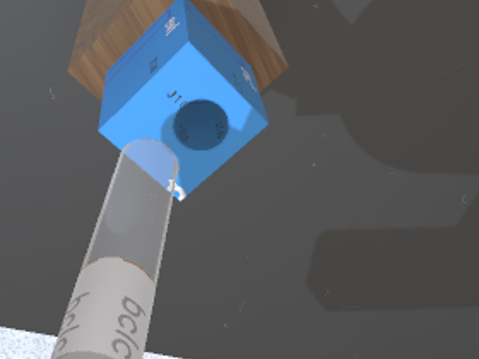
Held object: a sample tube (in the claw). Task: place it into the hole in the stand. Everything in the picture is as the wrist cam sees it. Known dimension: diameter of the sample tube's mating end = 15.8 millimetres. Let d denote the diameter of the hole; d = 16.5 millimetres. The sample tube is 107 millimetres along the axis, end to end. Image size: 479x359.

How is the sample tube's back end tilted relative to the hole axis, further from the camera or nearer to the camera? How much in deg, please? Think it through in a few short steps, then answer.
If it were straight, the sample tube would be seen about 28° from end-on
It's seen about 29° from end-on
Its back end leans 29 - 28 = 1° further from the camera, so its tip points nearer to the camera
Final answer: Further, 1 deg

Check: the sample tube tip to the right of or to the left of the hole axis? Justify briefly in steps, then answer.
Tip at x=149, y=163, hole at x=201, y=126
Gap along the axis ≈ 26.6 mm
Pushed straight in, it lands at x=149, y=121
Its miss has a component of 51.6 px to the left
Scale that way ≈ 3.36 px/mm
Offset = 51.6 / 3.36 = 15.4 mm
Final answer: Left

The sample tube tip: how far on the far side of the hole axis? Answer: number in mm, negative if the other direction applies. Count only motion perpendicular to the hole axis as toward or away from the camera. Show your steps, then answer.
Tip at x=149, y=163, hole at x=201, y=126
Gap along the axis ≈ 26.6 mm
Pushed straight in, it lands at x=149, y=121
Its miss has a component of 8.0 px nearer to the camera
Scale that way ≈ 3.14 px/mm
Offset = 8.0 / 3.14 = 2.5 mm
Final answer: -2.5

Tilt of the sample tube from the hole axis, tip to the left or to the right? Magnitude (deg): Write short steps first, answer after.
Tip at x=149, y=163
50 mm back along its center line: x=118, y=279
If it were straight, that would be at x=148, y=277
The difference has a component of 29.9 px to the left
At about 4.84 px/mm, that's 29.9 / 4.84 = 6.2 mm
Its back end leans asin(6.2 / 50) = 7° that way, so its tip points to the right
Final answer: Right, 7 deg

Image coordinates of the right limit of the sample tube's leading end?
x=175, y=163

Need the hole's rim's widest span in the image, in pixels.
55 px

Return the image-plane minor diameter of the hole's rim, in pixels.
51 px

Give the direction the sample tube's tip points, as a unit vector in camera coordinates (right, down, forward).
[0.05, -0.62, 0.78]
